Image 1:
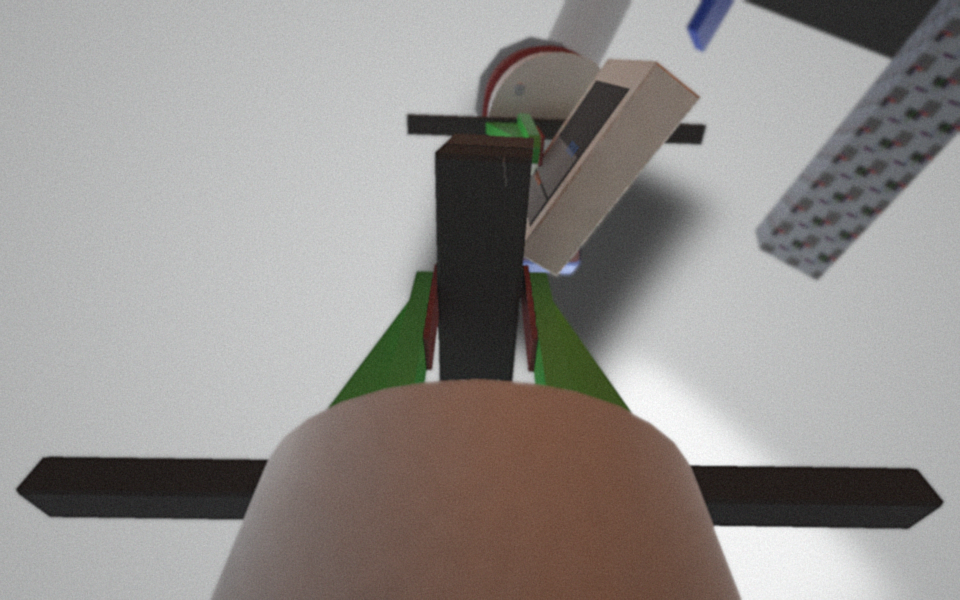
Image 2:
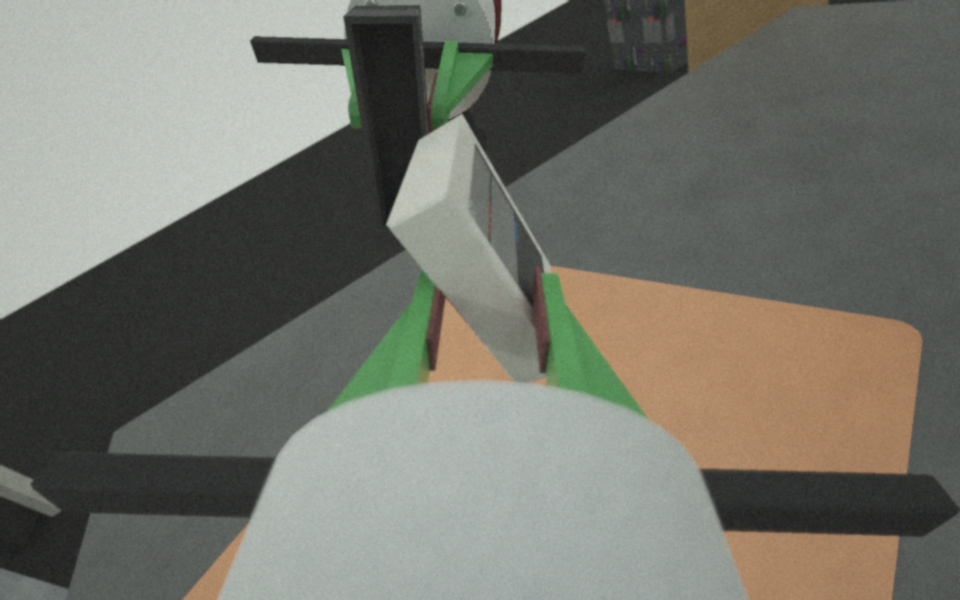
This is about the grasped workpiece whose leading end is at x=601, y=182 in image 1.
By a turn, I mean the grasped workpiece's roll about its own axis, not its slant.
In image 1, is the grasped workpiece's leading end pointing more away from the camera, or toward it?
Toward
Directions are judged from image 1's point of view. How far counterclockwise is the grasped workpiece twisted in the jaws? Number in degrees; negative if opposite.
-30.5
